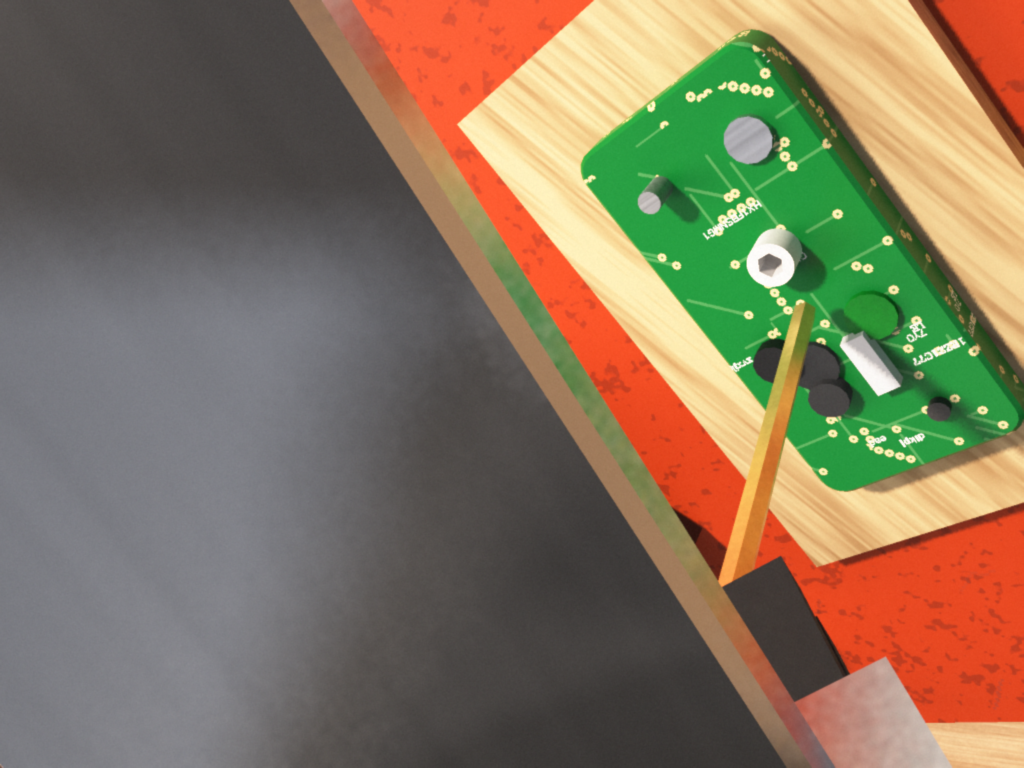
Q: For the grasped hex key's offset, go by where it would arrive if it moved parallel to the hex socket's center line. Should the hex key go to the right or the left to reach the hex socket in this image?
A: The left
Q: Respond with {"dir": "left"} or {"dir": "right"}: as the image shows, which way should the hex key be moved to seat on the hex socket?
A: {"dir": "left"}
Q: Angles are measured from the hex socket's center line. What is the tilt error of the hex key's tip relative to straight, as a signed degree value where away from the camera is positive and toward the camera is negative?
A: +3°
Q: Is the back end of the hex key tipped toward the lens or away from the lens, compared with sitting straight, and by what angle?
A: Toward the lens, 3°
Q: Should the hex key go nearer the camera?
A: Yes
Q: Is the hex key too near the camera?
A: No
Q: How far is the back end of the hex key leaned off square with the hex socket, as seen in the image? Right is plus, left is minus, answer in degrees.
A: 4°
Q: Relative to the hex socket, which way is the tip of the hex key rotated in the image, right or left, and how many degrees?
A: Left, 4 degrees
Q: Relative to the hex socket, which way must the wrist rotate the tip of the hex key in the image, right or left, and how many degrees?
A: Right, 4 degrees
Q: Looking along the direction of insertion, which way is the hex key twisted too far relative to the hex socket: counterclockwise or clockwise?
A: clockwise
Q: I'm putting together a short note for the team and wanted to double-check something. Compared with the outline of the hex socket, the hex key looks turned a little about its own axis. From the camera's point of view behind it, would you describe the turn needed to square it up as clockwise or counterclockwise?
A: Counterclockwise
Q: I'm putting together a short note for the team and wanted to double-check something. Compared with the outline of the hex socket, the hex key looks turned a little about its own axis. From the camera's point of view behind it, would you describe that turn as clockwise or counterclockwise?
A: Clockwise
